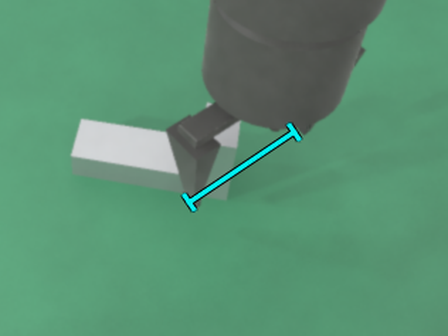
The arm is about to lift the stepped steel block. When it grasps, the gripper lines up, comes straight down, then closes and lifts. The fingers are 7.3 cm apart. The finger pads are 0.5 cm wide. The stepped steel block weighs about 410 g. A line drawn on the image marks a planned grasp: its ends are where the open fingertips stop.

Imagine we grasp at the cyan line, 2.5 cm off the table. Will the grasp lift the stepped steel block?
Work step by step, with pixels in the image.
Open fingertips: [189, 202] and [294, 132]
Way in: clear.
The fingers overlap it by 2.3 cm from their tips.
They only catch its edge, so the first finger pushes it aside.
Answer: No.
